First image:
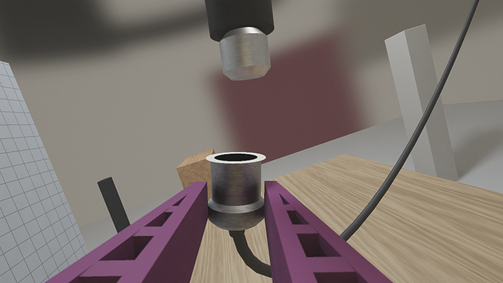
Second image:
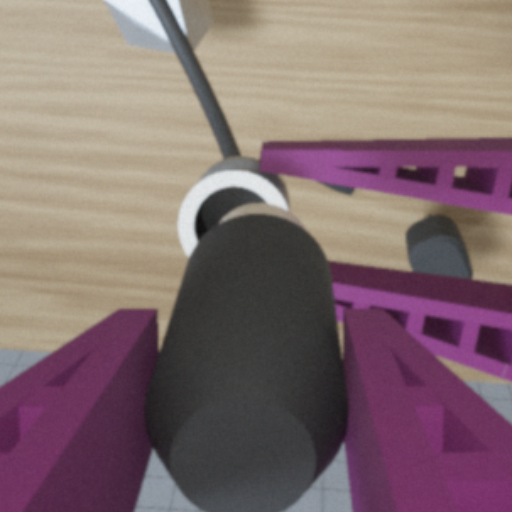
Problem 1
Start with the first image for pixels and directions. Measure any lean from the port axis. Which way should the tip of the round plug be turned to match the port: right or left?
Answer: Left
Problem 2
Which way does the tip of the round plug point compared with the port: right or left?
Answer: Right
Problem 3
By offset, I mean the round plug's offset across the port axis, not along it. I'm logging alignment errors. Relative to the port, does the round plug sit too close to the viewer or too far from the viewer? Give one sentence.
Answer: It sits too close to the viewer.
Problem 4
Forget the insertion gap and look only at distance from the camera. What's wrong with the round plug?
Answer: Too close to the camera.
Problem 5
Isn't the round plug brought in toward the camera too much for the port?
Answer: Yes
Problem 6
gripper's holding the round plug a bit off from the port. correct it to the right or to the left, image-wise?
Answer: to the left
